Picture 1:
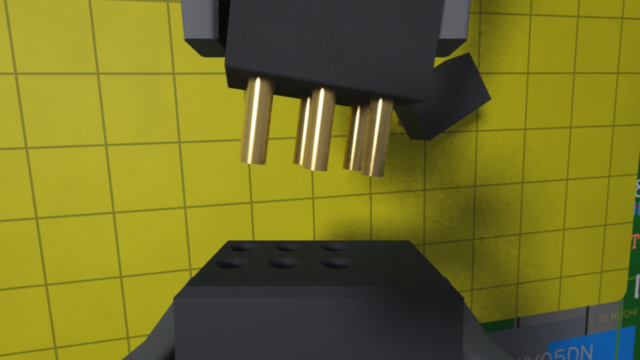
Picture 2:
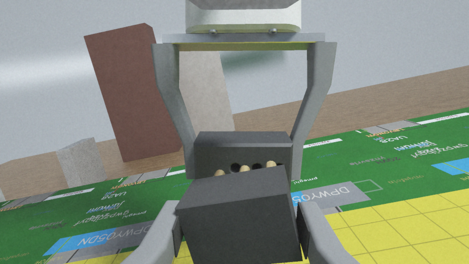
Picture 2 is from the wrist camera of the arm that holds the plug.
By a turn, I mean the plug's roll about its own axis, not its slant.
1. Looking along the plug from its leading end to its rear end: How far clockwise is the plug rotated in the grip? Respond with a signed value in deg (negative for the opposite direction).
+14
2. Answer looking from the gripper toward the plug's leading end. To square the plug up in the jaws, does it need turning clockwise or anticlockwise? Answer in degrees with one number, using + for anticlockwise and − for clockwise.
-14
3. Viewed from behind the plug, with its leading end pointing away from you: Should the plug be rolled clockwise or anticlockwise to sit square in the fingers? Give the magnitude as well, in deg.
clockwise, 14 deg
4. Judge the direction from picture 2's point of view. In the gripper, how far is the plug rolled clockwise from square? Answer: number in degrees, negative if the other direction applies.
-14
